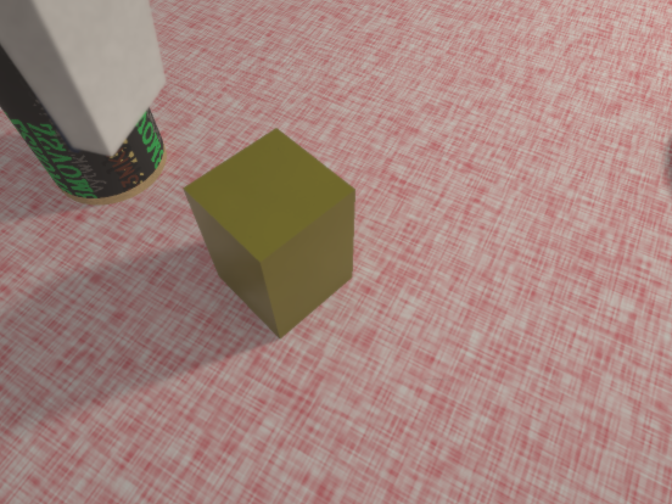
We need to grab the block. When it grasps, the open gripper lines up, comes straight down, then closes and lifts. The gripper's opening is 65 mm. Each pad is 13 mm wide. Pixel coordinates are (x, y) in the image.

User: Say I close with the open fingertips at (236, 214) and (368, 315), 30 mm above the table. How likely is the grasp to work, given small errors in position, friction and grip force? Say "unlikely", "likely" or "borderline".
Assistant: borderline
